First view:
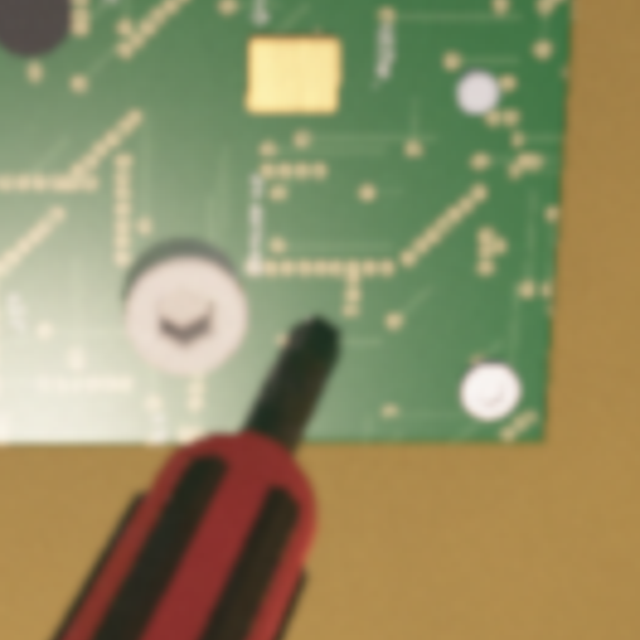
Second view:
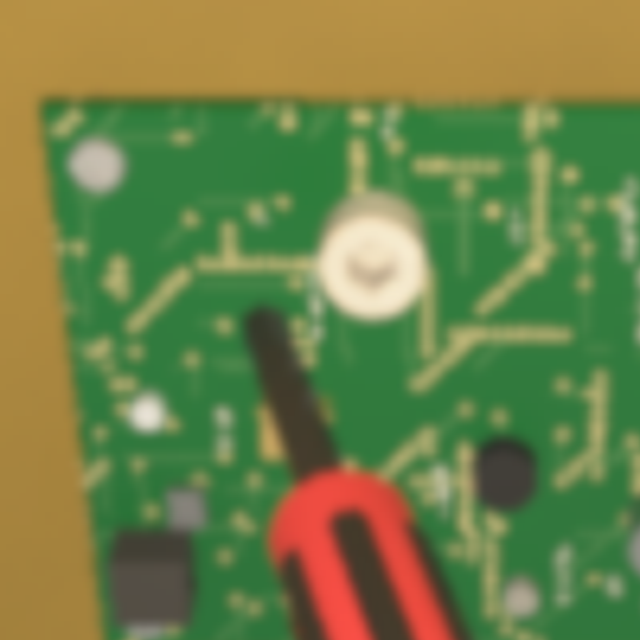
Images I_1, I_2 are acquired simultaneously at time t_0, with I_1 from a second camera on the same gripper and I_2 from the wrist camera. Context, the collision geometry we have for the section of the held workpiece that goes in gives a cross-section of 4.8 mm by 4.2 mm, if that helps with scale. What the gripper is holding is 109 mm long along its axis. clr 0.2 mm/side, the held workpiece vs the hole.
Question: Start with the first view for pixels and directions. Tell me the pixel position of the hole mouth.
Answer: (186, 317)
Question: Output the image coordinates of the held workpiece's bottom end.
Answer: (316, 340)
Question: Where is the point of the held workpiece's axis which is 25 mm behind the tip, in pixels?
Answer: (269, 436)
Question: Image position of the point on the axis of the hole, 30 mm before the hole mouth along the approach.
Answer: (207, 433)
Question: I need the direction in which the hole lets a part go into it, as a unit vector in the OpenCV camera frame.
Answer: [0.00, -0.38, 0.93]
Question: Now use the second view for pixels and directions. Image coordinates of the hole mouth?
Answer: (372, 270)
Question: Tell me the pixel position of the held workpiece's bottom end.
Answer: (262, 323)
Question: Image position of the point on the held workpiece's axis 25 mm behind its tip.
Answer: (307, 444)
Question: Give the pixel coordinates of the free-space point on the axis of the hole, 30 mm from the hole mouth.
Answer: (359, 409)
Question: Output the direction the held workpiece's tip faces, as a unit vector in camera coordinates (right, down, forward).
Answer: [-0.23, -0.61, 0.76]
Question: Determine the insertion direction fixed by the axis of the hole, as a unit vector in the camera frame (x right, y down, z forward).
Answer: [0.00, -0.62, 0.78]
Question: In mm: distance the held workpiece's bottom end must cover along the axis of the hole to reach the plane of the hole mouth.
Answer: 10 mm
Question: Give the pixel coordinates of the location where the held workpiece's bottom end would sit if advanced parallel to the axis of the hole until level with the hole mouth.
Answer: (270, 280)
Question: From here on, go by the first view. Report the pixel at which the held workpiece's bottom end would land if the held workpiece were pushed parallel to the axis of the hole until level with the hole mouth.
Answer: (306, 305)
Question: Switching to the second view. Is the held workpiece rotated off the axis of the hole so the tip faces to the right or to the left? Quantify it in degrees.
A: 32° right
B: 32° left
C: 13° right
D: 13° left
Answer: D
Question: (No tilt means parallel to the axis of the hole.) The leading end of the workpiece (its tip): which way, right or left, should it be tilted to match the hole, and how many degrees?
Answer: Right, 13°
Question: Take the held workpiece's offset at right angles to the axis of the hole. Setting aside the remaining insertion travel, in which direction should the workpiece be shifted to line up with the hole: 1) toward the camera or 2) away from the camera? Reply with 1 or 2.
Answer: 1
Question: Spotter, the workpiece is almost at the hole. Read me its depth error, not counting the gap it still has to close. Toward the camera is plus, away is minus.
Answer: -3 mm
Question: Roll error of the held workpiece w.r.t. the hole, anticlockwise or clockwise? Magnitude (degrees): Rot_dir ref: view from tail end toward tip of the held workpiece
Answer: 0°
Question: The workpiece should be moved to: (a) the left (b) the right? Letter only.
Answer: b
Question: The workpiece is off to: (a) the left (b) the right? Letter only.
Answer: a
